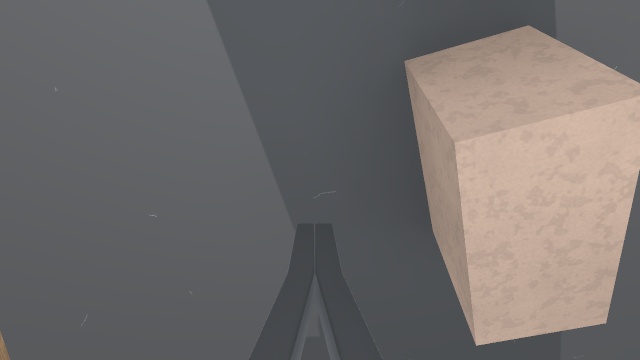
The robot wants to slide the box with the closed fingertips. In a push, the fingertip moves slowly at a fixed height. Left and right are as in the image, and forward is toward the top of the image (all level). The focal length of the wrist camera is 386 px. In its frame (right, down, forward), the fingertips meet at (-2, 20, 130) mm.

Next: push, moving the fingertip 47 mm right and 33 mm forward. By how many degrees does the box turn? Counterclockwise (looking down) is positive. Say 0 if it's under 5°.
-29
